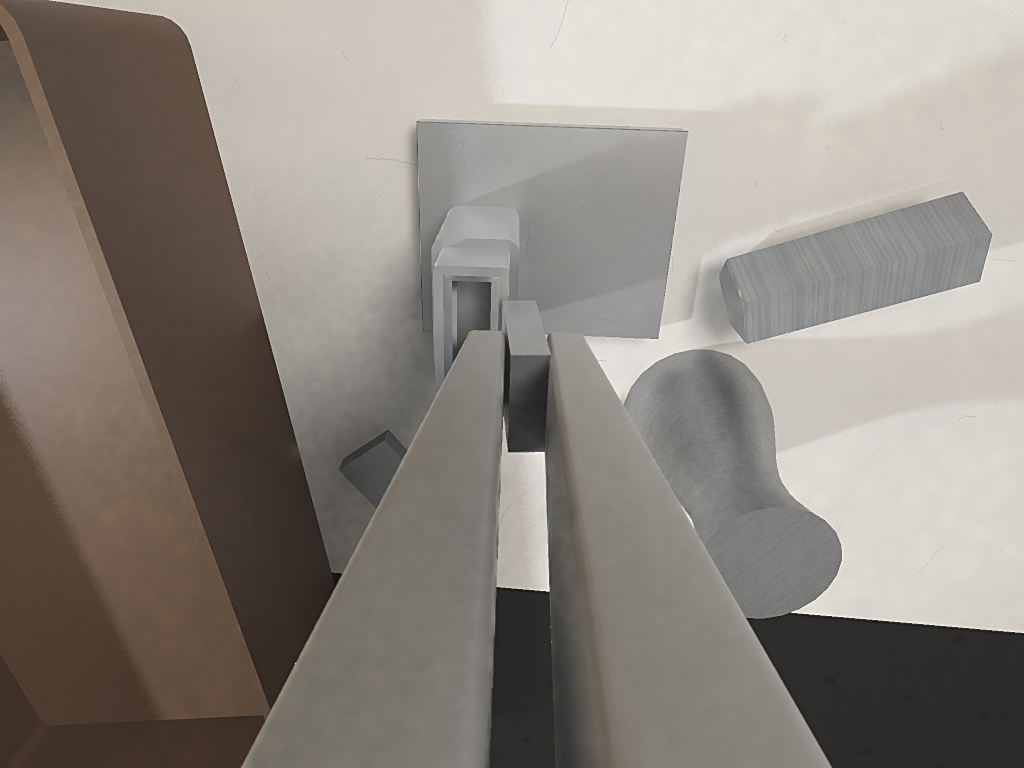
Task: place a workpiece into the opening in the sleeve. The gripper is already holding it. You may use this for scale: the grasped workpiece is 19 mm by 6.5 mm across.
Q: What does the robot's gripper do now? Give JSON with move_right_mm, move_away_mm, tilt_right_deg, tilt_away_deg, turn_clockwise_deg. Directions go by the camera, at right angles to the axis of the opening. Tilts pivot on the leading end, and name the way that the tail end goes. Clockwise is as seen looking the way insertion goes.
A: {"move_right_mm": -9.5, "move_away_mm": -1.3, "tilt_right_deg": -5, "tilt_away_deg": -2, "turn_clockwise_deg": 0}
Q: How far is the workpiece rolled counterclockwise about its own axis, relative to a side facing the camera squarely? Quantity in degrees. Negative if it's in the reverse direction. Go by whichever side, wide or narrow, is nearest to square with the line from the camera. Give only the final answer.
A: -11
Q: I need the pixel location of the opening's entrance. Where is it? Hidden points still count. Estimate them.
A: [470, 332]
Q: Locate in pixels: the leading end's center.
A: [517, 345]
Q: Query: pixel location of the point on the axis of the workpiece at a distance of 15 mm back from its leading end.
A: [524, 381]
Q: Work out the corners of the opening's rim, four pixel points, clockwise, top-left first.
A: [451, 283], [491, 284], [489, 379], [451, 378]
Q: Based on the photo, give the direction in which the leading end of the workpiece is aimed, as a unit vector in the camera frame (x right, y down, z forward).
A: [-0.07, -0.48, 0.87]
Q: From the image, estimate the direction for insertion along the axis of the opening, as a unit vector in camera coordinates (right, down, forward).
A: [0.01, -0.44, 0.90]
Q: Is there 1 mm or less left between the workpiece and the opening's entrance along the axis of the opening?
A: Yes
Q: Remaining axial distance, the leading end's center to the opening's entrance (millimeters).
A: 1 mm
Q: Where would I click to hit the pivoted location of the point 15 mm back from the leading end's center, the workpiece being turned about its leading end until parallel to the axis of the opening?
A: [517, 377]
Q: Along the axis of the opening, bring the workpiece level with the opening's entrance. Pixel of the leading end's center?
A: [517, 343]
